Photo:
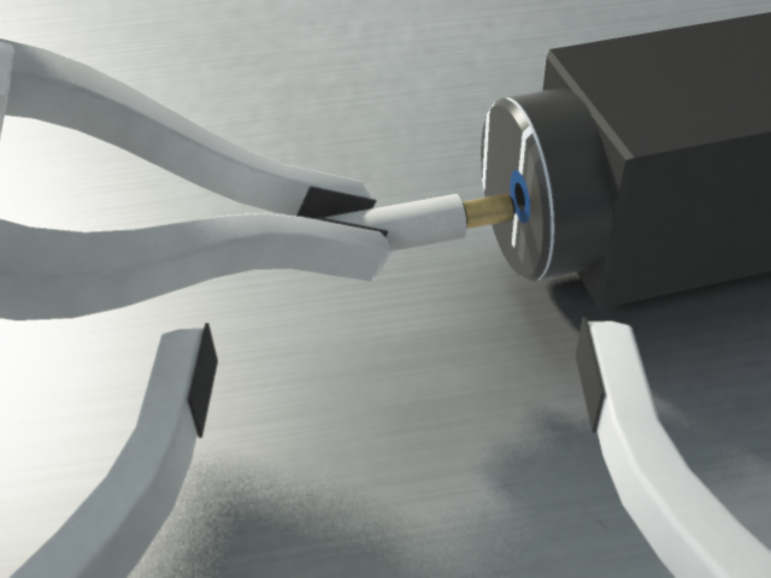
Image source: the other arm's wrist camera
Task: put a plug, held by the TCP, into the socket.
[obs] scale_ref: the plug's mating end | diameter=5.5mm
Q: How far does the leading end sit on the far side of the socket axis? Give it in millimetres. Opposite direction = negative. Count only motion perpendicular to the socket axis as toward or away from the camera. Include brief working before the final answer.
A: Leading end at (512, 206), socket at (520, 196)
Gap along the axis ≈ 1.7 mm
Pushed straight in, it lands at (520, 205)
Its miss has a component of 1.5 px further from the camera
Scale that way ≈ 1.63 px/mm
Offset = 1.5 / 1.63 = 0.9 mm
Answer: 0.9

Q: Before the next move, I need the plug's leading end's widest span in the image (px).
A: 19 px

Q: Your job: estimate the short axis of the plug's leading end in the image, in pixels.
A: 6 px

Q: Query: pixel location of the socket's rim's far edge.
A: (515, 197)

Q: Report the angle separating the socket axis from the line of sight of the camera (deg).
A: 71°

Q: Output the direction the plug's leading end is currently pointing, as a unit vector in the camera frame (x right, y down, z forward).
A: [0.97, -0.19, 0.16]

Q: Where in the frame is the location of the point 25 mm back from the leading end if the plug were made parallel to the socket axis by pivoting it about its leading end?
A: (391, 230)
